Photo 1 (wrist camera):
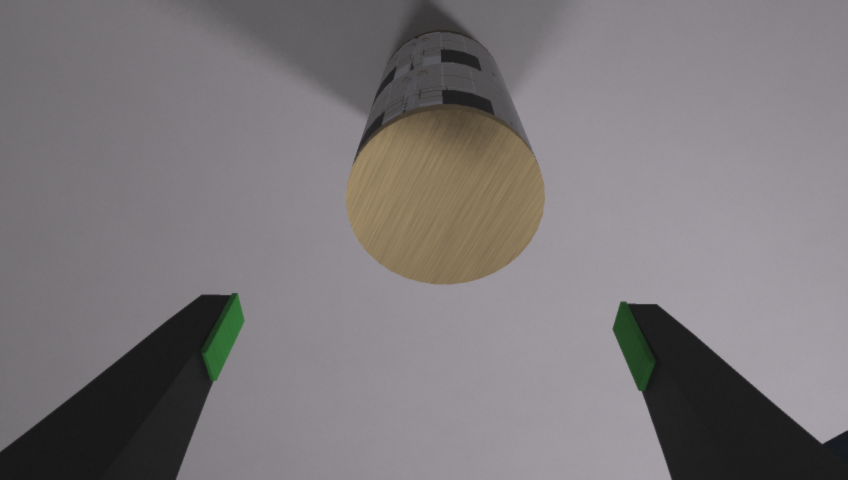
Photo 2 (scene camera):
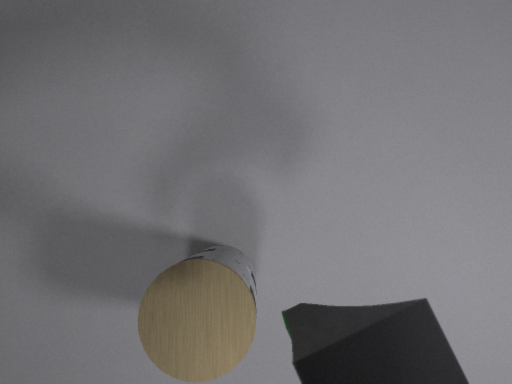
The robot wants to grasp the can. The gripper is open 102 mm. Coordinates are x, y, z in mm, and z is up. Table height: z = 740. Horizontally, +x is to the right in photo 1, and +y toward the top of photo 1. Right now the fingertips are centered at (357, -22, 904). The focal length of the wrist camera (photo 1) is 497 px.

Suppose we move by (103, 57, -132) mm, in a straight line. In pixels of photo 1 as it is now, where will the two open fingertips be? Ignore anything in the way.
(553, 6) and (793, 9)

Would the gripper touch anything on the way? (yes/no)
yes

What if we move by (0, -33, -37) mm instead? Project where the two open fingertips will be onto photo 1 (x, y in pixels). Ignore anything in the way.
(291, 309) and (566, 315)

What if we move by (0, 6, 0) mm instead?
(236, 288) and (621, 296)

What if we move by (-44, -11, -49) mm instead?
(174, 241) and (449, 246)

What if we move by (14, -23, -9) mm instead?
(311, 344) and (638, 351)

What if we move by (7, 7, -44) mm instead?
(299, 206) and (600, 212)

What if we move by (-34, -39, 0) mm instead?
(161, 398) and (483, 406)
